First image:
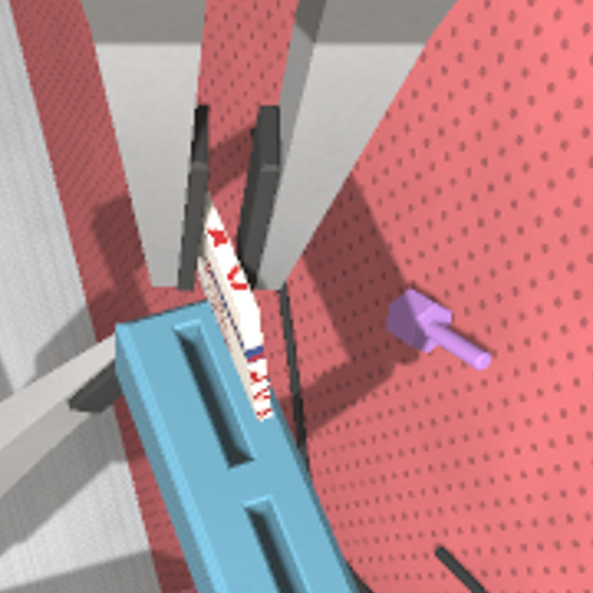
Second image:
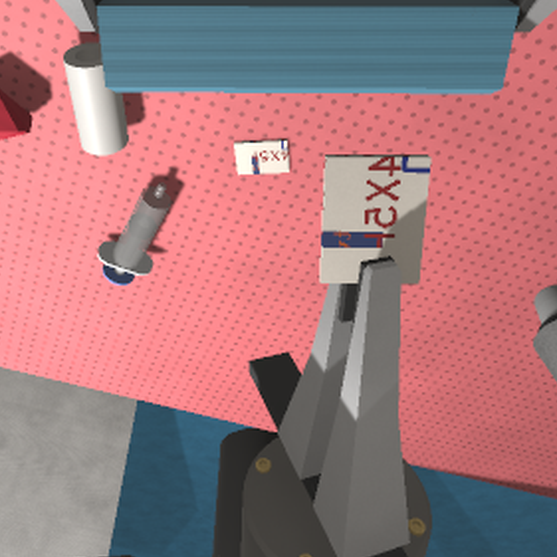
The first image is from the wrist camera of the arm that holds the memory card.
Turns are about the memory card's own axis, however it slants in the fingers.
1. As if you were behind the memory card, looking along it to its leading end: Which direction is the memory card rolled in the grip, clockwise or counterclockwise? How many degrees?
counterclockwise, 20 deg
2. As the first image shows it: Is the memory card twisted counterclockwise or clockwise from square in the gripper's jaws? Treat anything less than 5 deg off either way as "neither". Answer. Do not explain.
counterclockwise
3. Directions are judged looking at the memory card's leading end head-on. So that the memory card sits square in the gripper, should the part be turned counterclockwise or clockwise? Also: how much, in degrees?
counterclockwise, 20 deg
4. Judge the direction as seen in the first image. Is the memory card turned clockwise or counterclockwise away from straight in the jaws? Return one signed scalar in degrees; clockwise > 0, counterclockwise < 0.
-20
